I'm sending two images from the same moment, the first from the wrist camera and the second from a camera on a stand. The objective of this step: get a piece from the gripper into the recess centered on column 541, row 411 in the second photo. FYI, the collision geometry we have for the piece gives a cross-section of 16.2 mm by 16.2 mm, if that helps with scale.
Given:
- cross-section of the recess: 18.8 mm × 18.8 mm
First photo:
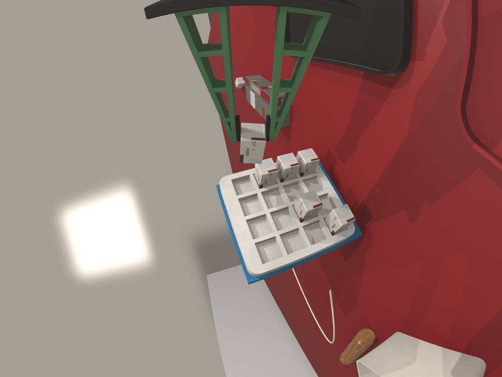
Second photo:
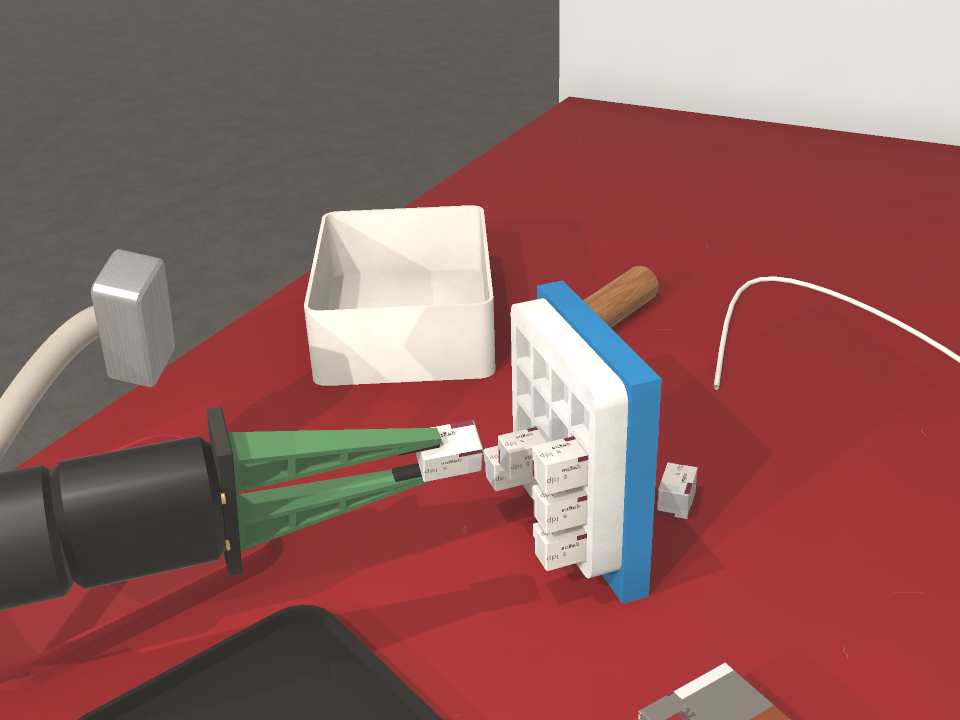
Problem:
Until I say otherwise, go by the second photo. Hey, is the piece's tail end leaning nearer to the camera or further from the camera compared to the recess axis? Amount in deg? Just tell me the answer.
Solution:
5 degrees further

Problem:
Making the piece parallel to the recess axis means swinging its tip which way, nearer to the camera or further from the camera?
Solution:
Further

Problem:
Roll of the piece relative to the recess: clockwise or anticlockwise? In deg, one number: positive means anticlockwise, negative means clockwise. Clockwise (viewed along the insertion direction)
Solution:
-20

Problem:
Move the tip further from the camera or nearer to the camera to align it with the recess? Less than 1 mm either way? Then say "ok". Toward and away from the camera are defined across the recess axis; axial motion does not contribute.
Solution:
Further

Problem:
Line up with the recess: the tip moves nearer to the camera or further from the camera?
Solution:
Further

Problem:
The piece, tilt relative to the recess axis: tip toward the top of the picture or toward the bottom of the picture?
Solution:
Down

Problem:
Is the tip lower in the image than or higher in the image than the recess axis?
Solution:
Lower

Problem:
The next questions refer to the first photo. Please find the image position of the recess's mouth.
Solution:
[283, 218]

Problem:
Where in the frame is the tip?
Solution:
[250, 154]

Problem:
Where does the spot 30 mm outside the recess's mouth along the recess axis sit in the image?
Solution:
[289, 202]

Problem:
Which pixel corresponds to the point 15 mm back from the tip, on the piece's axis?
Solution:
[252, 142]

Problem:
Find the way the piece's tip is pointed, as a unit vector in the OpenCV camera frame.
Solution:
[-0.08, 0.44, 0.89]

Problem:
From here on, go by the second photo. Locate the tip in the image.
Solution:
[477, 445]

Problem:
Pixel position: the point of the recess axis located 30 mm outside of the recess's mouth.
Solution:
[483, 424]

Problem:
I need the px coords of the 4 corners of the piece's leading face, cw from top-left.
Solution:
[474, 421], [482, 448], [481, 468], [472, 441]

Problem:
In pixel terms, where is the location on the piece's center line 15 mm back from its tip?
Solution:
[444, 451]

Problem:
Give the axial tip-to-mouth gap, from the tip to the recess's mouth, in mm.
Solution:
46.8

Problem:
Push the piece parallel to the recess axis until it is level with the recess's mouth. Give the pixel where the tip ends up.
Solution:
[575, 422]

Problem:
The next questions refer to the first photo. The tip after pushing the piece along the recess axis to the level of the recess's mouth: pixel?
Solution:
[249, 187]

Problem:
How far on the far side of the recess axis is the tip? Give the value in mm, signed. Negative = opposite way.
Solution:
+24.9

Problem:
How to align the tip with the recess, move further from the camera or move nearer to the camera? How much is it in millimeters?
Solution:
24.9 mm nearer
